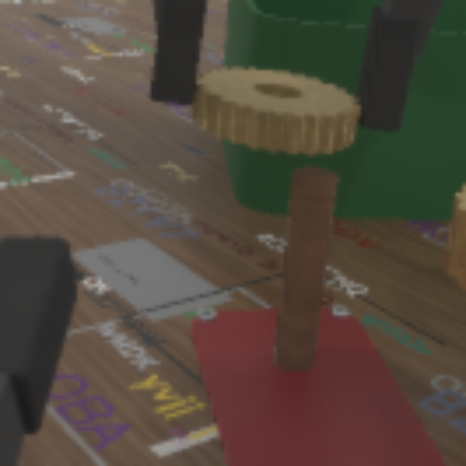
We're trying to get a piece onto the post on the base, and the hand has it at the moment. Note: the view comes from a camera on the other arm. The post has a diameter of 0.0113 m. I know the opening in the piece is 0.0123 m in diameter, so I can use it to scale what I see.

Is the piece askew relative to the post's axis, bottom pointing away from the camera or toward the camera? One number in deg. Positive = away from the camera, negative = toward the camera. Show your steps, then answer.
If it were straight, the piece would be seen about 73° from end-on
It's seen about 73° from end-on
Its top leans 73 - 73 = 0°
So: 0
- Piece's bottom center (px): [272, 125]
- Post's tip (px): [315, 174]
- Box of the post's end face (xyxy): [292, 167, 337, 182]
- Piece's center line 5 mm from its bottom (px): [275, 106]
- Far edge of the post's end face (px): [315, 167]
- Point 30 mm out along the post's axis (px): [328, 58]
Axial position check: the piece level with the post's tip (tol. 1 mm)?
No
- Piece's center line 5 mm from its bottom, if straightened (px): [274, 106]
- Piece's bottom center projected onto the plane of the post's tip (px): [268, 171]
